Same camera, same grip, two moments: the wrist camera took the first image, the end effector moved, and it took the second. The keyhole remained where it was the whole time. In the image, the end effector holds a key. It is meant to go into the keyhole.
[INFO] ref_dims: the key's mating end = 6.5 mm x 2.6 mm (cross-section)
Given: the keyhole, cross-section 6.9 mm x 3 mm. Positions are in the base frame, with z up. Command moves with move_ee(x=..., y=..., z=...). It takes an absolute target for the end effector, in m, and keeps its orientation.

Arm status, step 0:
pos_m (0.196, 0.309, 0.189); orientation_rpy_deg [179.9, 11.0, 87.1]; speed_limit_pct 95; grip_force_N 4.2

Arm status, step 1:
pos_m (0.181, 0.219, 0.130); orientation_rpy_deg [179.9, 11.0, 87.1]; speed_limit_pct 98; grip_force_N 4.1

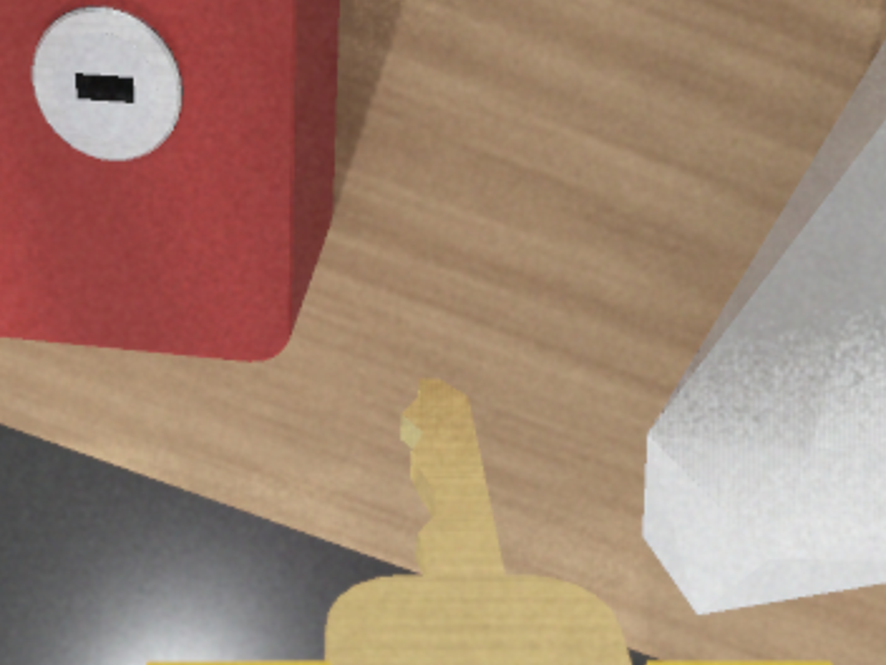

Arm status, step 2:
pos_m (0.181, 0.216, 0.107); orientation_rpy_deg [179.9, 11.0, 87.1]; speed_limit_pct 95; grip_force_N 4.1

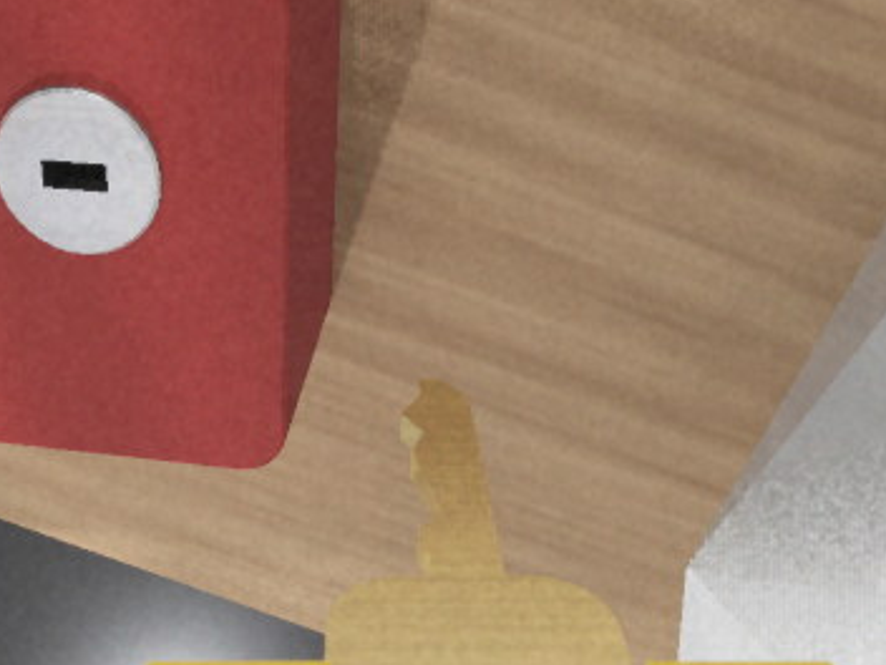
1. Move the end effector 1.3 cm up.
move_ee(x=0.181, y=0.216, z=0.120)
